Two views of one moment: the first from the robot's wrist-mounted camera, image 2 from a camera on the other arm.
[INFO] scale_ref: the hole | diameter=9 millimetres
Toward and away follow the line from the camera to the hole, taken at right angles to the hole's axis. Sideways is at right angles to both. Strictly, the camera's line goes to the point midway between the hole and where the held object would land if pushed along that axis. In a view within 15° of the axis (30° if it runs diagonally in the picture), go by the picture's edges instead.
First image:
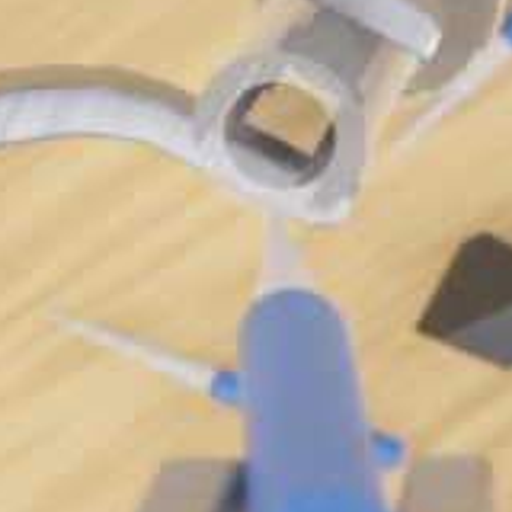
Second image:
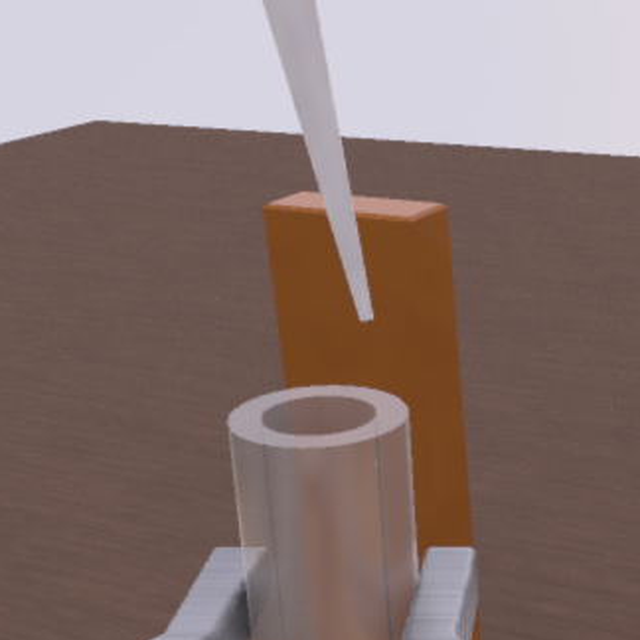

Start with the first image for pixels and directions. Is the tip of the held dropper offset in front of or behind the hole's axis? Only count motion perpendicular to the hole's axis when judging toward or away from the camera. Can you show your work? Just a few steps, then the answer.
The first image: tip at (274, 218), hole at (279, 136)
The second image: tip at (366, 319), hole at (318, 415)
Let g be the gap along the axis, d the offset away from the first image's camera, and s the offset to the right in the first image
s ≈ 2.9 mm
In the first image it looks 5.8 mm out along the axis: 0.33 g + 0.94 d - 0.02 s = 5.8
In the second image it looks 7.2 mm out along the axis: 0.94 g - 0.08 d + 0.33 s = 7.2
Solving: g = 7.0 mm, d = 3.8 mm
=> Behind
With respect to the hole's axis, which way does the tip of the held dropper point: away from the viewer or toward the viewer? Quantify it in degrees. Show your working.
Tip at (274, 218)
50 mm back along its center line: (300, 393)
If it were straight, that would be at (128, 479)
The difference has a component of 148.1 px toward the viewer
At about 15.01 px/mm, that's 148.1 / 15.01 = 9.9 mm
Its rear end leans asin(9.9 / 50) = 11° that way, so its tip points away from the viewer
=> 11° away
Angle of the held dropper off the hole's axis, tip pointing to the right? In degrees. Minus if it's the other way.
-7
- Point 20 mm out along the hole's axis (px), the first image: (232, 213)
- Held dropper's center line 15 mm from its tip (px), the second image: (319, 125)
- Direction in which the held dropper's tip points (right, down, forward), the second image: [0.19, 0.94, 0.29]
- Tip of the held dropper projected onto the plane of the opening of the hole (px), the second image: (372, 403)
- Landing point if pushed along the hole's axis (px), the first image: (289, 192)
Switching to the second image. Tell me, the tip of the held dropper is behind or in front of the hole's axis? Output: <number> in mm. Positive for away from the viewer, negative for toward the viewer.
2.0
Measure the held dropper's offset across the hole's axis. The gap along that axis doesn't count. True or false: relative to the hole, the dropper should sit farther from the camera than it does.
False
